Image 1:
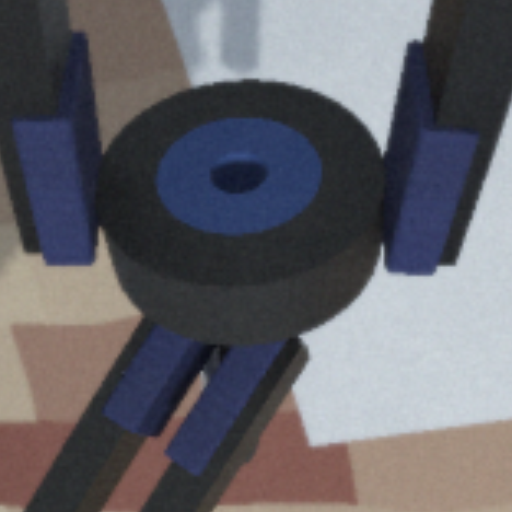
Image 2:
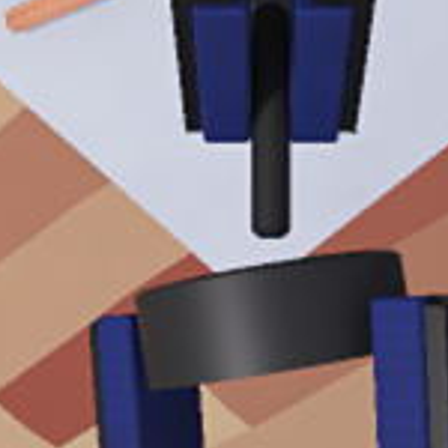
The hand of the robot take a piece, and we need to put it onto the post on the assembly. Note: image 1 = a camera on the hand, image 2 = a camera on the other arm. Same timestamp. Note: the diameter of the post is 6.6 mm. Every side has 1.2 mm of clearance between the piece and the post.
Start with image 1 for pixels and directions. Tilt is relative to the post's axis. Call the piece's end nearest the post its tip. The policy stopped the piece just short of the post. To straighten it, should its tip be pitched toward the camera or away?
Its tip should be pitched away from the camera.
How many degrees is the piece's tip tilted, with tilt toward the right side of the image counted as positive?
6.0°
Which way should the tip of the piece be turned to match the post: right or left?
Left
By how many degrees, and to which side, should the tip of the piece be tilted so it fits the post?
6.0° to the left
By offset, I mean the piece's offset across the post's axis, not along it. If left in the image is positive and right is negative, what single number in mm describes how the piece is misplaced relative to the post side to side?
-1.2 mm
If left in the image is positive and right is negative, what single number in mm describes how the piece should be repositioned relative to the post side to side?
+1.2 mm
